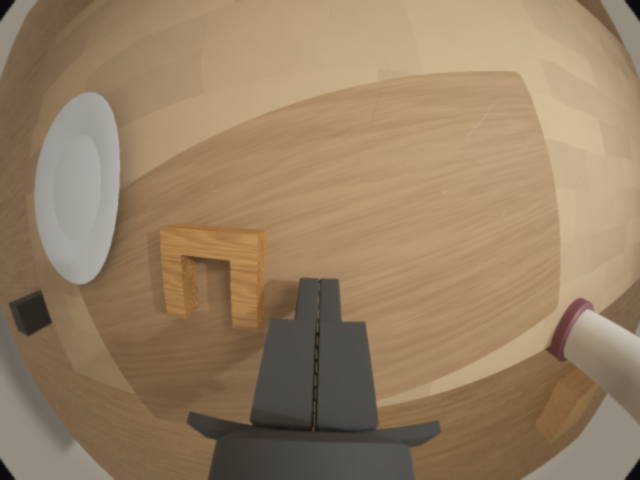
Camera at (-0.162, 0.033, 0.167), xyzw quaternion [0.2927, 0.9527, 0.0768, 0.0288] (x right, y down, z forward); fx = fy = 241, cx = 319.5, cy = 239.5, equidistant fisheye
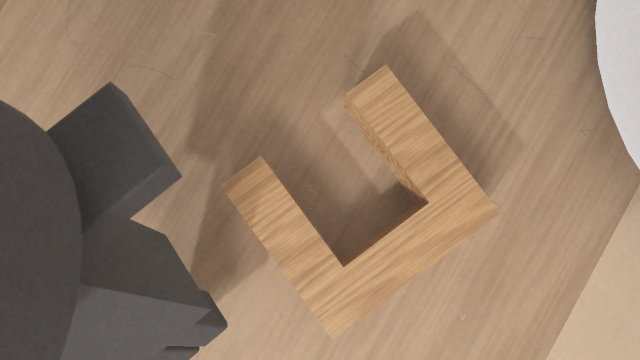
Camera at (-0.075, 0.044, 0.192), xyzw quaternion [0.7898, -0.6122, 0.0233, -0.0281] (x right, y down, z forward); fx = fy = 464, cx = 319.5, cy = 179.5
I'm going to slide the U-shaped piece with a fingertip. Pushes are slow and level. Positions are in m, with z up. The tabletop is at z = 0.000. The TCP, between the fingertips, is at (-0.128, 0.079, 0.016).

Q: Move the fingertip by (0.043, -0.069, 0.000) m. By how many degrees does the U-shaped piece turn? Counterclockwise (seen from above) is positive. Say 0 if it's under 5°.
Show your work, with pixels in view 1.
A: The push goes from (319, 287) to (211, 237).
In view 1, it goes mostly left.
The center of mass is at (211, 267).
The push's line passes above the center of mass.
Pushing left, above the center of mass, turns it counterclockwise.
Answer: 21

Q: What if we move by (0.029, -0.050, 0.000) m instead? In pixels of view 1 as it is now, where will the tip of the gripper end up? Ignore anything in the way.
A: (241, 249)

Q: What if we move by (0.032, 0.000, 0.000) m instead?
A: (281, 310)
